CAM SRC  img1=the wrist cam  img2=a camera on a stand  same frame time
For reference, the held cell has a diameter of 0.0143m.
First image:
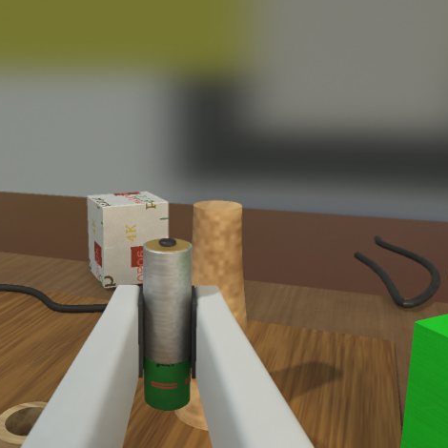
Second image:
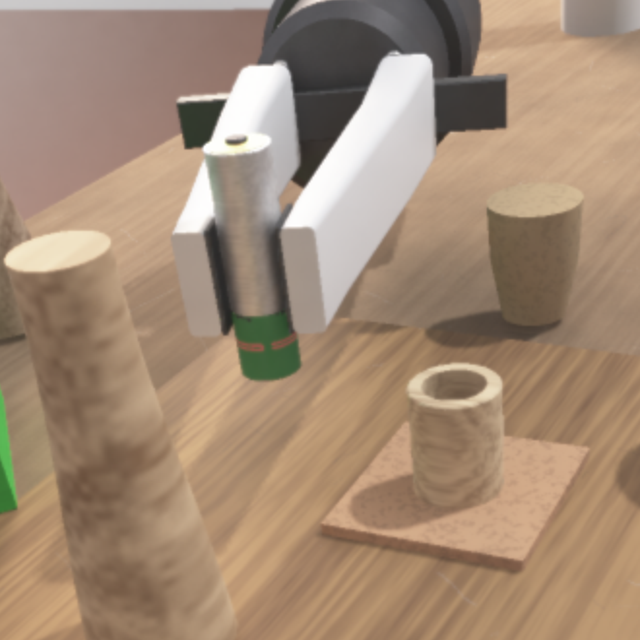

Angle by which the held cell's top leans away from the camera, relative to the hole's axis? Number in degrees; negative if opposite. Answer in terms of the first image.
-1

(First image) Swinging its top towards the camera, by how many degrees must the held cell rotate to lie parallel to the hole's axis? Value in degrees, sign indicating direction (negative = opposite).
-1

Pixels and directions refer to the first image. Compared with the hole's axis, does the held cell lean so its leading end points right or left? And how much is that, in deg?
0°

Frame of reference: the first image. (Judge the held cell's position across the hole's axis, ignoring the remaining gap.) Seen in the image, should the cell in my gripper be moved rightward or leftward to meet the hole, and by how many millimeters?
Leftward, 43 mm

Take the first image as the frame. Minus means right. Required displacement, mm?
43 mm
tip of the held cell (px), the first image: (167, 398)
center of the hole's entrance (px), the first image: (30, 420)
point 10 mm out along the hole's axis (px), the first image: (28, 391)
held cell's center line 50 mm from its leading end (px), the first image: (167, 244)
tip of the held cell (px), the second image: (271, 369)
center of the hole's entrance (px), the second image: (454, 384)
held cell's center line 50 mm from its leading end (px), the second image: (236, 143)
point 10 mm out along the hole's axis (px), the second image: (452, 344)
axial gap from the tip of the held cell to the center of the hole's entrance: 7 mm
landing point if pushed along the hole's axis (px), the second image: (275, 394)
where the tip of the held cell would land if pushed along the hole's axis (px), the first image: (167, 417)

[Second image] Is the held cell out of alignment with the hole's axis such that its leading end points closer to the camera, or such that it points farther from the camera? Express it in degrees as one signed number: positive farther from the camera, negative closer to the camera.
-1

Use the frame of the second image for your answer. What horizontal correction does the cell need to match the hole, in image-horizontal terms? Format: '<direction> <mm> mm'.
right 42 mm

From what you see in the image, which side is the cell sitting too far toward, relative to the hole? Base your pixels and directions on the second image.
The left

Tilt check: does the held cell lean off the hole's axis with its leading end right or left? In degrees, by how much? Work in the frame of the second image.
0°

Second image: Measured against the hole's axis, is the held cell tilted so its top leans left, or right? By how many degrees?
0°
